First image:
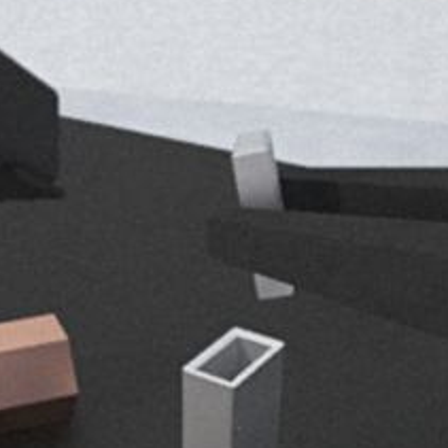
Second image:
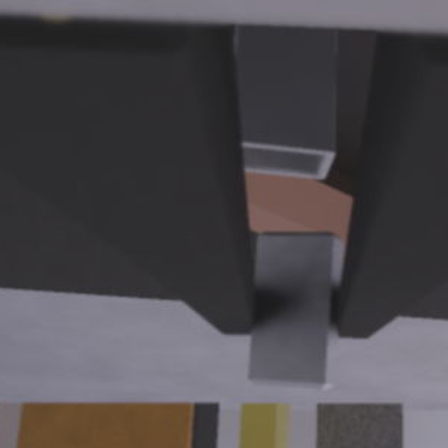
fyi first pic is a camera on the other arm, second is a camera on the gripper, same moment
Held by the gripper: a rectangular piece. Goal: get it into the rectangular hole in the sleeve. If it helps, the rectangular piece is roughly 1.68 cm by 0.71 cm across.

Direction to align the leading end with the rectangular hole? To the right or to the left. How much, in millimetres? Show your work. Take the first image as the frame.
Leading end at [277, 287], rectangular hole at [234, 356]
Gap along the axis ≈ 22.8 mm
Pushed straight in, it lands at [272, 378]
Its miss has a component of 39.2 px to the right
Scale that way ≈ 4.43 px/mm
Offset = 39.2 / 4.43 = 8.8 mm
=> 8.8 mm left
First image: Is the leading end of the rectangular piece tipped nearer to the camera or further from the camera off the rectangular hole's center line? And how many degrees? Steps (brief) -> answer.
If it were straight, the rectangular piece would be seen about 63° from end-on
It's seen about 70° from end-on
Its tail end leans 70 - 63 = 7° further from the camera, so its leading end points nearer to the camera
=> 7° nearer
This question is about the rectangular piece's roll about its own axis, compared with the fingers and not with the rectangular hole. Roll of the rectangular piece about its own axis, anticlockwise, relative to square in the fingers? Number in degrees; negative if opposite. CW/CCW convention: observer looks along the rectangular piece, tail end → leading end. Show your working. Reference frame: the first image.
Across its leading end, its midline runs from [266, 289] to [289, 285]
Square in the fingers, that would run from [267, 287] to [288, 287]
So it's rolled about 20° anticlockwise
=> 20
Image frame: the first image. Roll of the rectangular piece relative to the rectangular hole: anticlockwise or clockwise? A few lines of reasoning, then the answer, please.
Across its leading end, its midline runs from [266, 289] to [289, 285]
Matched to the rectangular hole, that would run from [267, 287] to [287, 287]
So it's rolled about 28° anticlockwise
=> Anticlockwise
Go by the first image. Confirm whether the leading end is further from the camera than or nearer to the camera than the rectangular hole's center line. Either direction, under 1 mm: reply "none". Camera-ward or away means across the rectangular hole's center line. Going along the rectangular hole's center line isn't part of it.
Nearer
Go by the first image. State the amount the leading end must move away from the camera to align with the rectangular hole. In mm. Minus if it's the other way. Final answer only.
9.0
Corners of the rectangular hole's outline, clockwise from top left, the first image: [194, 368], [238, 333], [272, 344], [230, 380]
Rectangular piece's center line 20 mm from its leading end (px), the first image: [261, 197]
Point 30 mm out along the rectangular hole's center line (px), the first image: [238, 237]
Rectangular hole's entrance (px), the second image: [280, 161]
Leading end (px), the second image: [301, 233]
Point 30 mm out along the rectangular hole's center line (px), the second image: [275, 282]
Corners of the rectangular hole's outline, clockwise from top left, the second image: [240, 147], [324, 156], [317, 174], [236, 166]
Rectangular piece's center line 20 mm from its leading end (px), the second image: [295, 328]
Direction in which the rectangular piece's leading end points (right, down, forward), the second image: [0.06, -0.99, 0.08]
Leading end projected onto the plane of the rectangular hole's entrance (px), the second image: [303, 137]
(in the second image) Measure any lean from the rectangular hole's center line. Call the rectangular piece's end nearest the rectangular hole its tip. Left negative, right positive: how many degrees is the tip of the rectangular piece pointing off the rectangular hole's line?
2°
